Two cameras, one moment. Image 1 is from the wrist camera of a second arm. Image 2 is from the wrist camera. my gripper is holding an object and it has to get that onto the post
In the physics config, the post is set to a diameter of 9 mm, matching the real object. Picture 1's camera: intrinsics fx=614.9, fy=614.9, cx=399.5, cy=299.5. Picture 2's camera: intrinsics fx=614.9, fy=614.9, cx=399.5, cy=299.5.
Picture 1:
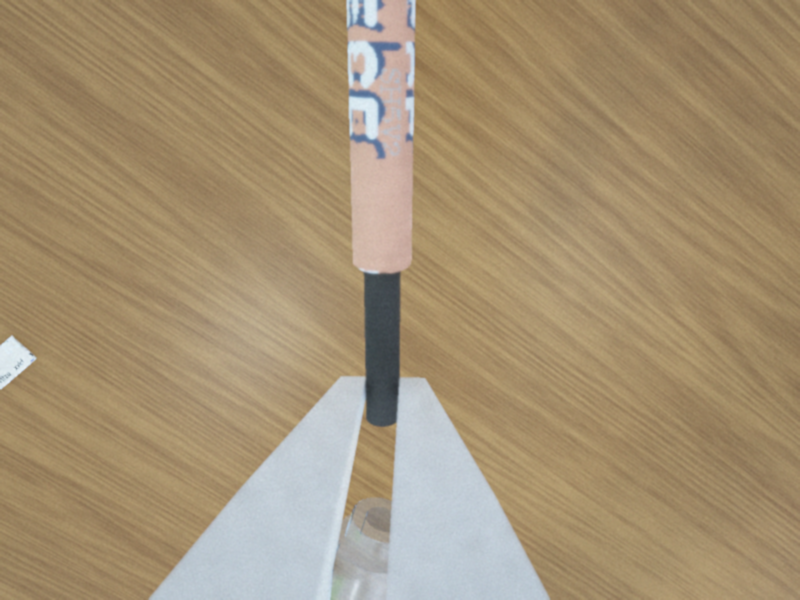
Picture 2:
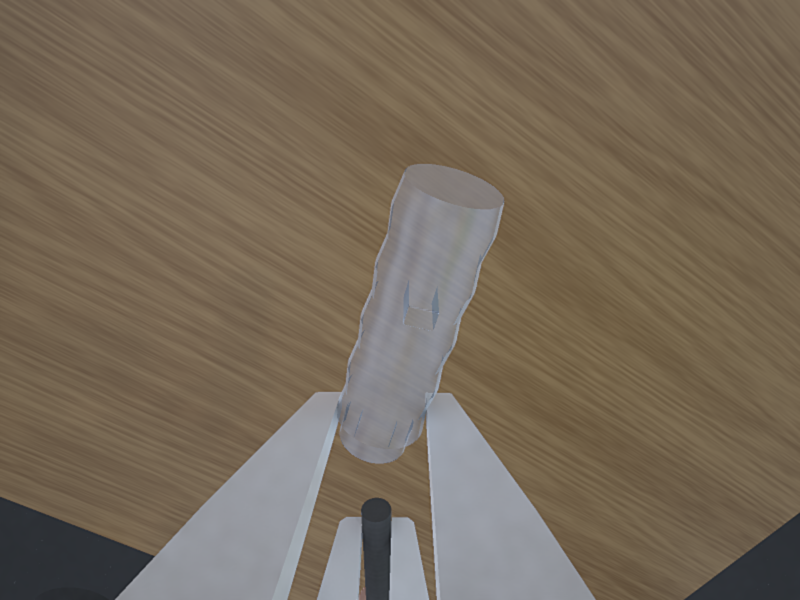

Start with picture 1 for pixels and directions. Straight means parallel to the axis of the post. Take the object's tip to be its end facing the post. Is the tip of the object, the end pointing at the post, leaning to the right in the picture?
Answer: Yes
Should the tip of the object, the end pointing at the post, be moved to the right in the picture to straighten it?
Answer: No
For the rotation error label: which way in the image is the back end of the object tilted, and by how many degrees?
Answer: Left, 15°
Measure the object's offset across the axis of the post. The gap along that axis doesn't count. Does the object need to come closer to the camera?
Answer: No.
